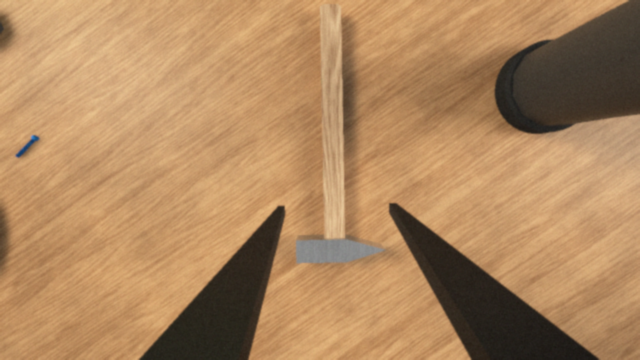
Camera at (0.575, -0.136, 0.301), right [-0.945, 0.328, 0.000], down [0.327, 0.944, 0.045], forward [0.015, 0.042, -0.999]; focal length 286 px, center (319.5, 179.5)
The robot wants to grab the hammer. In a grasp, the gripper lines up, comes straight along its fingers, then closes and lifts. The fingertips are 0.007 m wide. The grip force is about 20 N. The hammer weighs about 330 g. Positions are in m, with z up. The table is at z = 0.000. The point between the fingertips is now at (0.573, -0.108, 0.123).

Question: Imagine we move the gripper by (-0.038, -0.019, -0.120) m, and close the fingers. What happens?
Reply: A finger hits the hammer on the way in.

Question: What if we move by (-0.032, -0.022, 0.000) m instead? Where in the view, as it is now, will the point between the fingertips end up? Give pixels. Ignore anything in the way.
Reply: (373, 159)

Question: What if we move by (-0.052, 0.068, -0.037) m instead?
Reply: (427, 262)

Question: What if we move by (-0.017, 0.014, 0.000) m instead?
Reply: (370, 220)

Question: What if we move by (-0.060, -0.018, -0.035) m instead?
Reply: (402, 152)

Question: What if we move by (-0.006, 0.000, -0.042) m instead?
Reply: (340, 198)

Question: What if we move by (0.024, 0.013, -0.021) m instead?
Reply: (309, 232)

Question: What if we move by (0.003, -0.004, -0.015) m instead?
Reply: (329, 201)

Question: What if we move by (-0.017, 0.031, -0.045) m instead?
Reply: (367, 230)
